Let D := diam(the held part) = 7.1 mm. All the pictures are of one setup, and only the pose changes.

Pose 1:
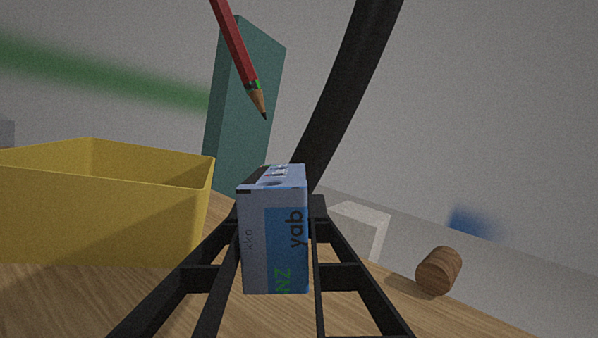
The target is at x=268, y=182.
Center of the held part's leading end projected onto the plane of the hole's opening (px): x=269, y=185

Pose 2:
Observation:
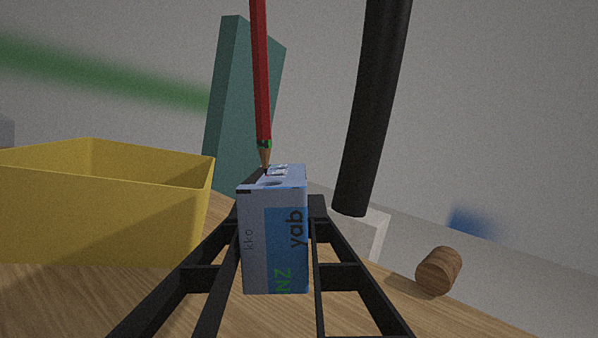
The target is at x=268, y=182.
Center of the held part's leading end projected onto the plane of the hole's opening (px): x=266, y=183

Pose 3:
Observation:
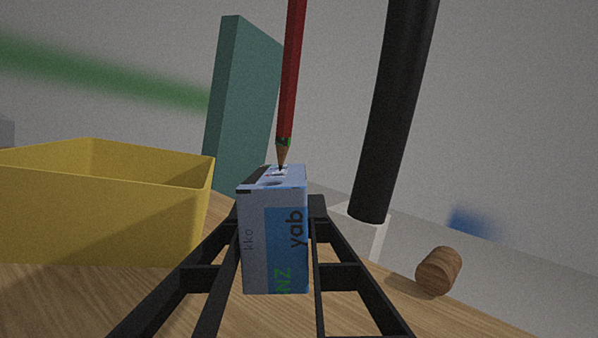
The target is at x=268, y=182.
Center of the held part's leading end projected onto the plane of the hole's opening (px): x=280, y=185

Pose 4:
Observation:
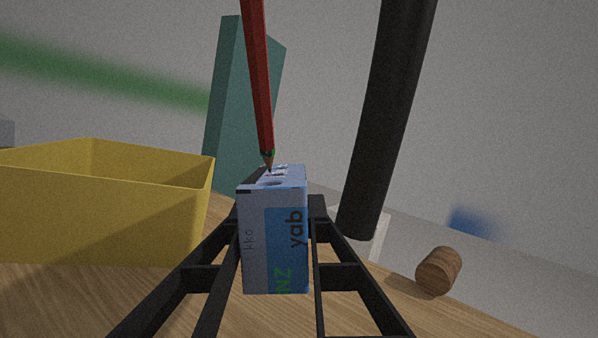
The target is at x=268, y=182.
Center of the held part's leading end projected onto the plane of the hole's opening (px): x=270, y=180

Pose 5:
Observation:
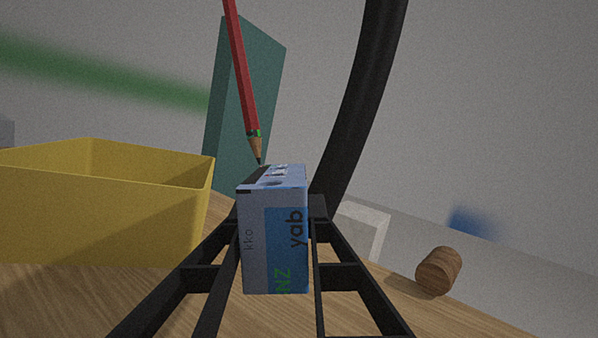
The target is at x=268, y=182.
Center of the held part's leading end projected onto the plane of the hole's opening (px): x=260, y=184

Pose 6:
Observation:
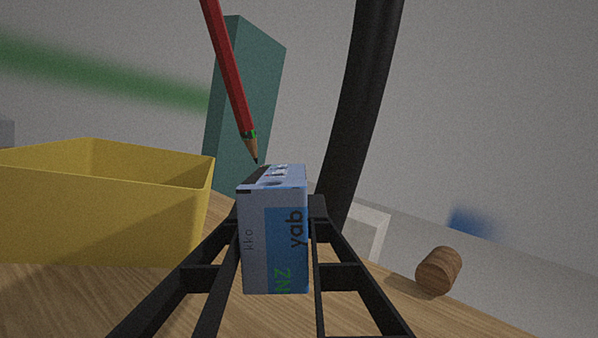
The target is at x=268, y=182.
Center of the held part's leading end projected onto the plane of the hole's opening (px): x=258, y=182

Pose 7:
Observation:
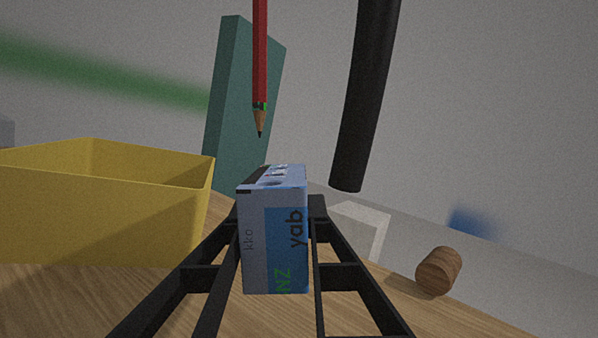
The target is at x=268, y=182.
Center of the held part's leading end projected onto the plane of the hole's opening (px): x=261, y=181

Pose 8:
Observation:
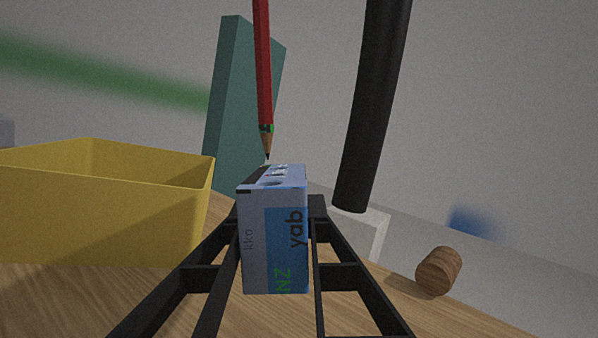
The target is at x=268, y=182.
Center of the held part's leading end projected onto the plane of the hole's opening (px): x=268, y=182
